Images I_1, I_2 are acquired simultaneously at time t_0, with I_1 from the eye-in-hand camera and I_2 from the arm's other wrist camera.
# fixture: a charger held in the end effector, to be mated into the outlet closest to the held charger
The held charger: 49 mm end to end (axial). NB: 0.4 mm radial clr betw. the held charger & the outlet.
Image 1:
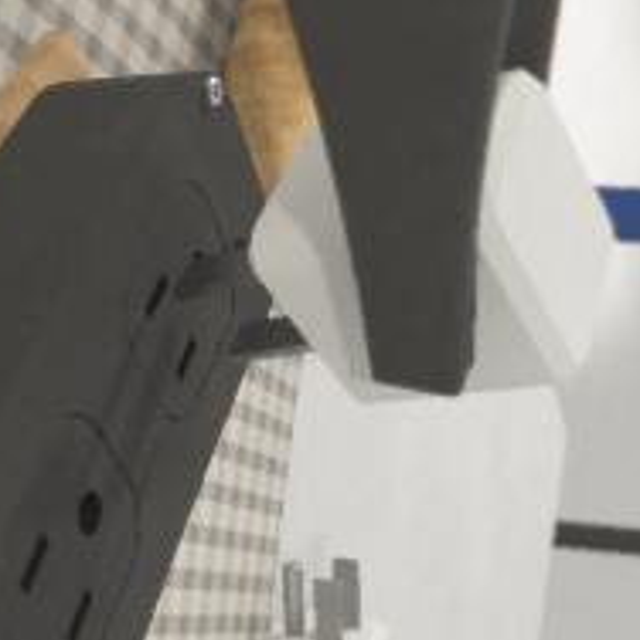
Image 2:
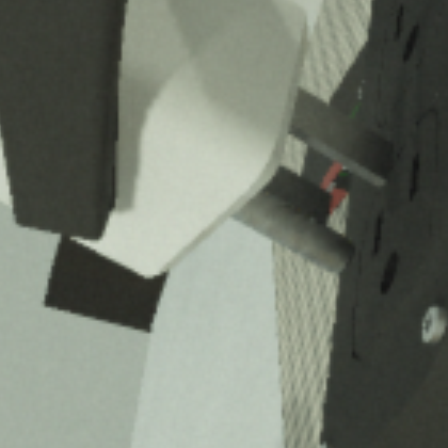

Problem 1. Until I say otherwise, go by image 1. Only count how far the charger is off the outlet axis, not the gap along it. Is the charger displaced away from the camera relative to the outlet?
No
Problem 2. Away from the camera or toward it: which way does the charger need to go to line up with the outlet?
away
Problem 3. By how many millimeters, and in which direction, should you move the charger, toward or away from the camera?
0.6 mm away from the camera
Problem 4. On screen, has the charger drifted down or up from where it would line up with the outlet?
Up
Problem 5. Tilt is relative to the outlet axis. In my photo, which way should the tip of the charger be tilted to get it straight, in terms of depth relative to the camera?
Toward the camera
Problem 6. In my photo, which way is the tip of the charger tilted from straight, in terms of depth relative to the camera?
Away from the camera
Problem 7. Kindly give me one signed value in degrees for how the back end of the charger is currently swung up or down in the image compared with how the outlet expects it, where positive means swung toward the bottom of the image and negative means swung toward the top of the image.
-10°
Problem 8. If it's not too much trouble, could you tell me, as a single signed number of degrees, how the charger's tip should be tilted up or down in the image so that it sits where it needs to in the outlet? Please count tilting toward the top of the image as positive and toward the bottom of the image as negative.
+10°
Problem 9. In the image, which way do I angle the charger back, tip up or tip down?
Tip up
